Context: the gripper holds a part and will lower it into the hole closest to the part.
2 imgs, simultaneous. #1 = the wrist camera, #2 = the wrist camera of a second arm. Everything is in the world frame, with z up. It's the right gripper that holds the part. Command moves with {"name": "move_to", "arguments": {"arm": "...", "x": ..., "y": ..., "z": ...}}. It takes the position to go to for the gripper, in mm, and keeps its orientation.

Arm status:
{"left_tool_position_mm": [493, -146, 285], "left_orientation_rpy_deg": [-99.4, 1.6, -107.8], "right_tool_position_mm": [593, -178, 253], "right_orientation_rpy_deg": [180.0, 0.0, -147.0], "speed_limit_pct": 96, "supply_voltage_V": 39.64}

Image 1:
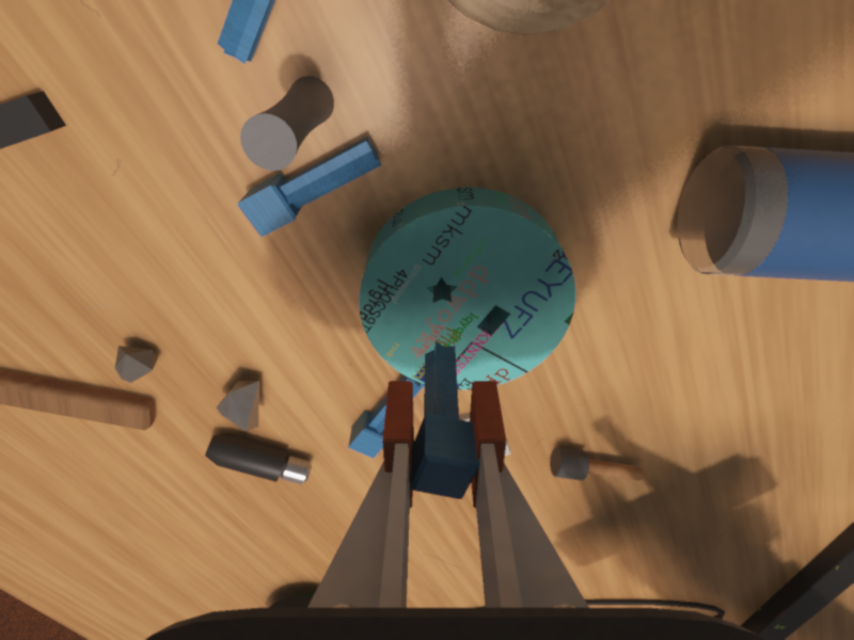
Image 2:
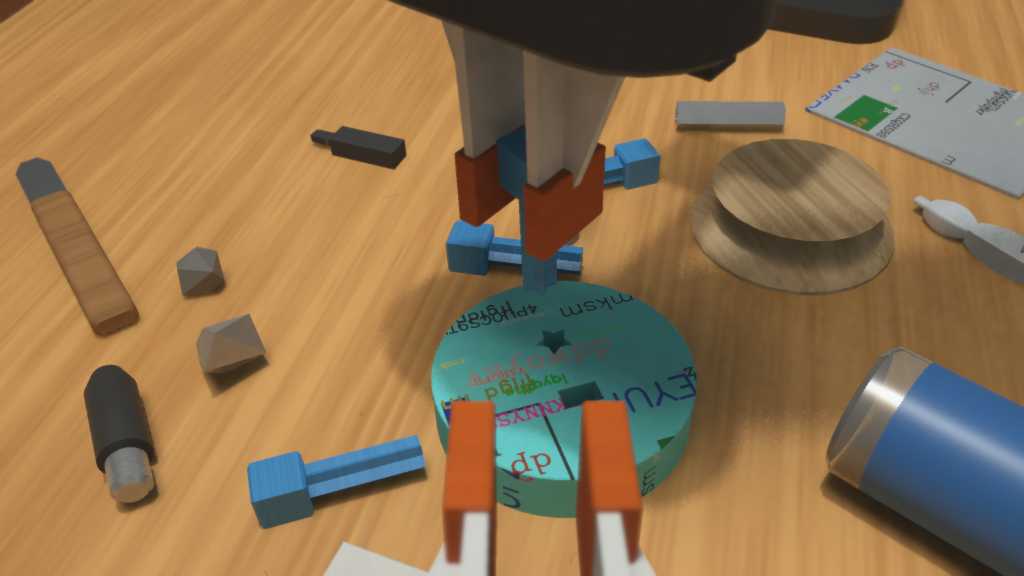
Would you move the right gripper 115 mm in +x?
{"name": "move_to", "arguments": {"arm": "right", "x": 708, "y": -178, "z": 253}}

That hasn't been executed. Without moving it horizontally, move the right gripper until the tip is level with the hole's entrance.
{"name": "move_to", "arguments": {"arm": "right", "x": 593, "y": -178, "z": 224}}

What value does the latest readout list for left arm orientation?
[-99.4, 1.6, -107.8]
